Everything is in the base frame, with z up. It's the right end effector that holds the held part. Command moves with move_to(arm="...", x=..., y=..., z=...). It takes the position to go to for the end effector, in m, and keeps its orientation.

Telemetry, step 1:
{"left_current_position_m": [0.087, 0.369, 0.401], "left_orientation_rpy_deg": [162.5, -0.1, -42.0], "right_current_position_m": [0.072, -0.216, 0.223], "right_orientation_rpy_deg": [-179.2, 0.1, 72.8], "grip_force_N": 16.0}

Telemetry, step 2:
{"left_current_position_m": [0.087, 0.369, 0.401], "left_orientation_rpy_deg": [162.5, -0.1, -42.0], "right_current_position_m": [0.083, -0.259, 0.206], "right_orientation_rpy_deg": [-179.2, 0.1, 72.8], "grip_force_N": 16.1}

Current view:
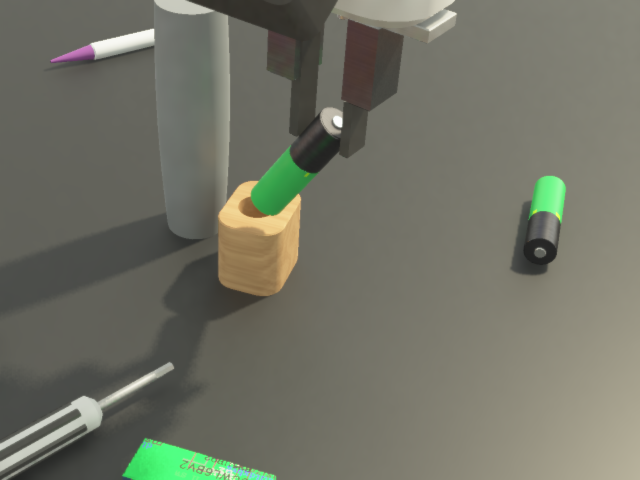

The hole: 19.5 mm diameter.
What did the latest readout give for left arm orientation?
[162.5, -0.1, -42.0]
